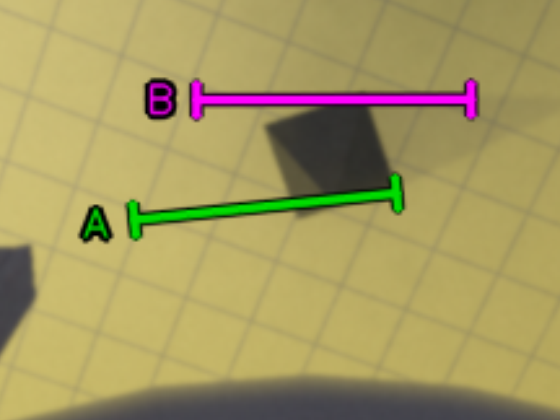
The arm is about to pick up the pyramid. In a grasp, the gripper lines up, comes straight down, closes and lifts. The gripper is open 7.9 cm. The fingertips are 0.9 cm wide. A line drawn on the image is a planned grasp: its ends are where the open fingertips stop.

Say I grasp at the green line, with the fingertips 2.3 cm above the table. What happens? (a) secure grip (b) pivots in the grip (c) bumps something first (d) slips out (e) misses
a
